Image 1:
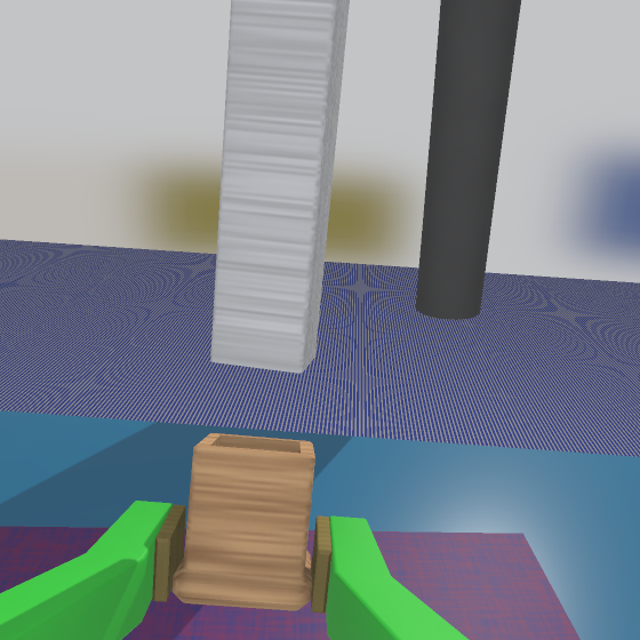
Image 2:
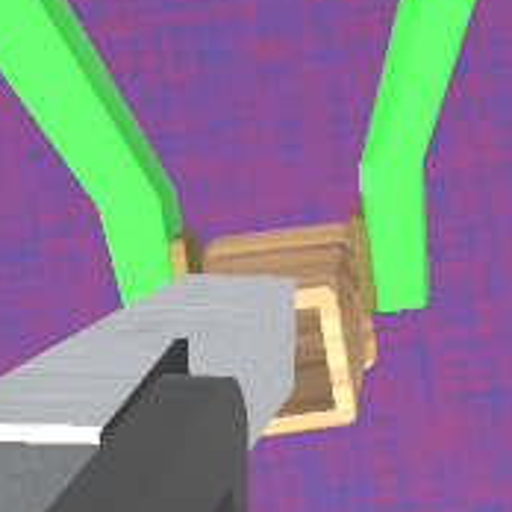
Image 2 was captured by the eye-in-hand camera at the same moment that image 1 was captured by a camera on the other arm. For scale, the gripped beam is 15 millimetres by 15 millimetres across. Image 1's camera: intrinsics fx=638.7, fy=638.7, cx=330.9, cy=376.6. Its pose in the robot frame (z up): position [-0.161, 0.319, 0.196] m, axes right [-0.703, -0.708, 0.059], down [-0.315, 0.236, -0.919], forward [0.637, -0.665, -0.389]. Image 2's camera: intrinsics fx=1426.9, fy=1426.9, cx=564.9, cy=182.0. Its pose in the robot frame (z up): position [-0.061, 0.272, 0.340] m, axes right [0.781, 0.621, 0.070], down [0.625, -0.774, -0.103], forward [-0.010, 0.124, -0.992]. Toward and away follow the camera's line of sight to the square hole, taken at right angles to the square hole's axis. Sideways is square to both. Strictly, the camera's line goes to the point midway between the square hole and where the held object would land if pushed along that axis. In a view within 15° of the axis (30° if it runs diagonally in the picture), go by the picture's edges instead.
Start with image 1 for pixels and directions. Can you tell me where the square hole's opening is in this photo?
[258, 443]
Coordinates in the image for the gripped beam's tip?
[265, 358]
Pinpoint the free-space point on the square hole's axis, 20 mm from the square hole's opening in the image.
[267, 336]
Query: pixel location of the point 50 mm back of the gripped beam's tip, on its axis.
[290, 34]
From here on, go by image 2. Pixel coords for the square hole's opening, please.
[271, 366]
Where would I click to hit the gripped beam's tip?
[235, 333]
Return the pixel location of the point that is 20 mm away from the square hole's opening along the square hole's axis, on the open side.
[251, 429]
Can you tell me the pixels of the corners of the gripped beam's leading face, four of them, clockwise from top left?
[176, 273], [296, 276], [293, 393], [174, 390]
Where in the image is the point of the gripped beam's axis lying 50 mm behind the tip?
[135, 425]
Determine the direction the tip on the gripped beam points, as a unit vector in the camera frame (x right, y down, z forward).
[-0.05, -0.06, 1.00]
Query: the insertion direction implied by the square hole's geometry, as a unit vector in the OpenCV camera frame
[-0.07, -0.27, 0.96]
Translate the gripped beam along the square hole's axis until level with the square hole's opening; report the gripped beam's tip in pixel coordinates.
[252, 290]
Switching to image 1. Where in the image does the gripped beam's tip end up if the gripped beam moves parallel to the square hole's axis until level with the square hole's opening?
[257, 452]
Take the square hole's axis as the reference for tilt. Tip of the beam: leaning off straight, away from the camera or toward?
Away
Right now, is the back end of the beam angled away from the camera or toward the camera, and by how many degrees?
Toward the camera, 12 degrees
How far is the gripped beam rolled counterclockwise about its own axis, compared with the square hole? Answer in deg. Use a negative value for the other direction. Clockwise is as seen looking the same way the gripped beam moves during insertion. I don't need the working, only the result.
-9
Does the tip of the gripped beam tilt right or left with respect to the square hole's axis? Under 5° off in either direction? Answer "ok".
ok
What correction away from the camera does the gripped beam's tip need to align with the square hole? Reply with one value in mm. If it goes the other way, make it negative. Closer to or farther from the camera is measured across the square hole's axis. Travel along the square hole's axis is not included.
+11.5
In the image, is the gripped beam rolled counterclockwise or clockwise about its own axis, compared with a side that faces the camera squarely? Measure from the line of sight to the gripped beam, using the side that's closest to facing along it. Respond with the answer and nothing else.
Clockwise
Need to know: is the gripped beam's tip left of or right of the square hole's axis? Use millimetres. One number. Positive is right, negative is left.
0.0
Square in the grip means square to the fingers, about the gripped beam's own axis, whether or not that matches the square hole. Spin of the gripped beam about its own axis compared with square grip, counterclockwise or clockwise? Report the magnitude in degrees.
0°
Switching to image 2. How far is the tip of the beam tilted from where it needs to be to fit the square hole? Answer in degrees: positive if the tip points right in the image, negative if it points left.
+6°
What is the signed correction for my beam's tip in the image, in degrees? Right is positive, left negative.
-6°
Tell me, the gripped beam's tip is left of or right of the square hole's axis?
Left
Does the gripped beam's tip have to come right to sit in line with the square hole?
Yes
